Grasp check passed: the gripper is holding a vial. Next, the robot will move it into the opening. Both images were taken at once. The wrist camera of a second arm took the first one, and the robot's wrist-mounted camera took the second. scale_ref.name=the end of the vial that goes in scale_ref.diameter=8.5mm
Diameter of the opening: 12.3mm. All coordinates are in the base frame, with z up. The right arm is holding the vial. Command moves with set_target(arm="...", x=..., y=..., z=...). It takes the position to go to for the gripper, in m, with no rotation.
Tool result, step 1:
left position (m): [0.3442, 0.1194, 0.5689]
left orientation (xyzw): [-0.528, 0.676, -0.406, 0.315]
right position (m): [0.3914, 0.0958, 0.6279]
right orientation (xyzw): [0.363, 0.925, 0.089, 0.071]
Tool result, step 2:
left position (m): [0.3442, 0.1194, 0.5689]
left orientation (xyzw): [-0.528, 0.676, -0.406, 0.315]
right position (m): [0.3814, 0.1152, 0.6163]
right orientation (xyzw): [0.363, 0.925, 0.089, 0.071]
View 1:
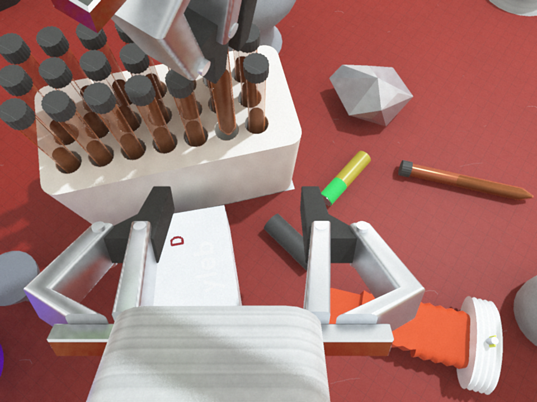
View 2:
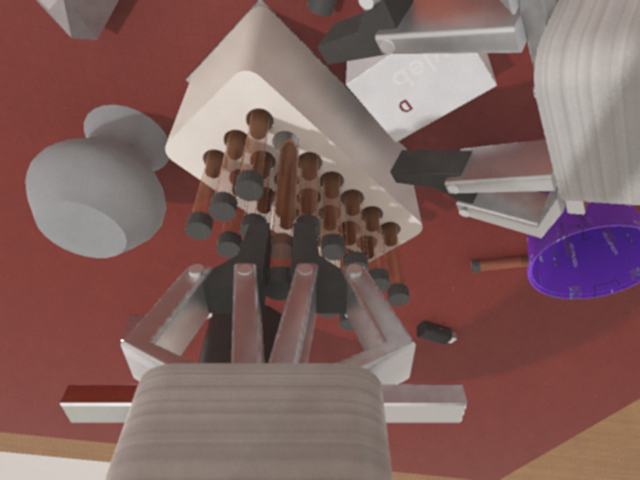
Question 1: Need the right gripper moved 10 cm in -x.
set_target(arm="right", x=0.2814, y=0.1152, z=0.6163)
